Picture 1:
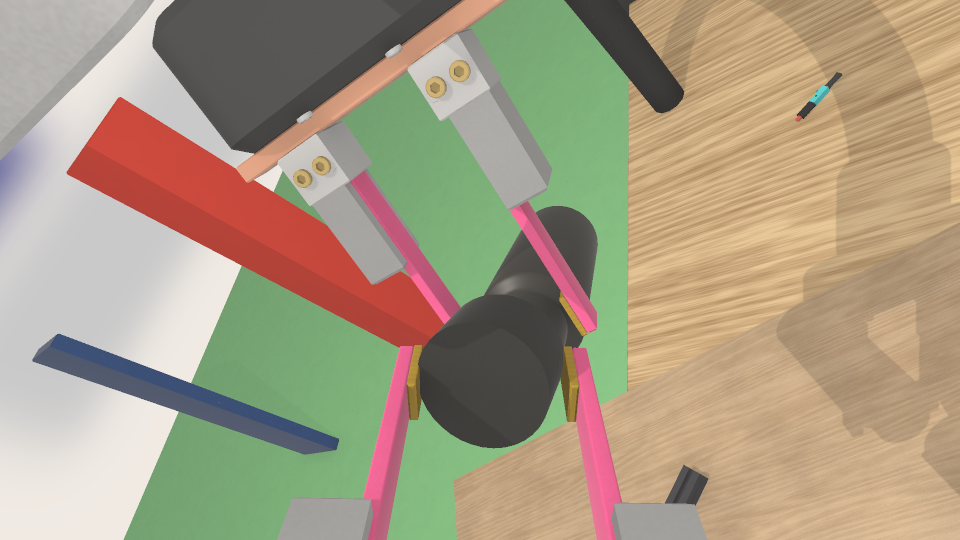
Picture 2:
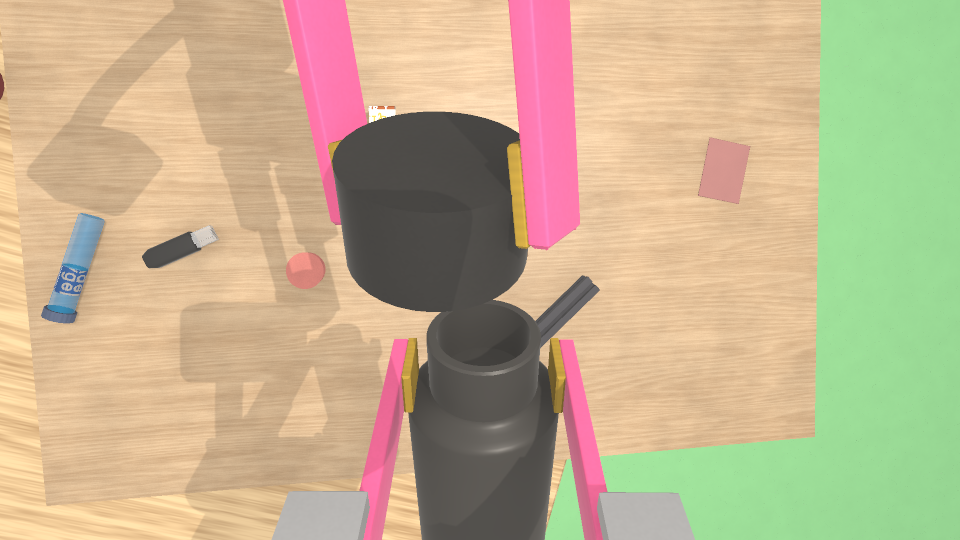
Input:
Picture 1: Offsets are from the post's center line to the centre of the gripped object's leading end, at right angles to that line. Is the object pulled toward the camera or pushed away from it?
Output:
pulled
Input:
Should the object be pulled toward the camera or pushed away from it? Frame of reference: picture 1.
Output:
pushed
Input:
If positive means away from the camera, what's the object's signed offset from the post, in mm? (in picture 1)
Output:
-15 mm
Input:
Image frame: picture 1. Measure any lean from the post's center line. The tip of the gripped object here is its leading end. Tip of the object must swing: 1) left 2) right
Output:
1
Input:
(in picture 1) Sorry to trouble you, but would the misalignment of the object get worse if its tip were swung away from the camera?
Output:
Yes
